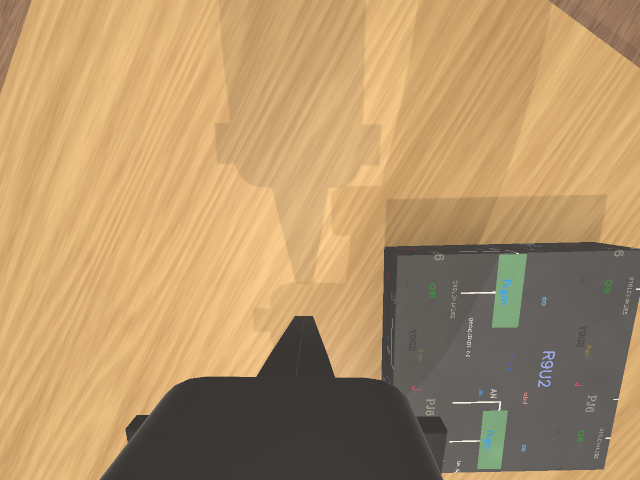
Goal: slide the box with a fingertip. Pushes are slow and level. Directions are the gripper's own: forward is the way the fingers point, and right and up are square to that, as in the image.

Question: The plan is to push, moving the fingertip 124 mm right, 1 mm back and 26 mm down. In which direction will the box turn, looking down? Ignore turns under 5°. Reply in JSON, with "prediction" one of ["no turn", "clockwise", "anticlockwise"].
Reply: {"prediction": "no turn"}
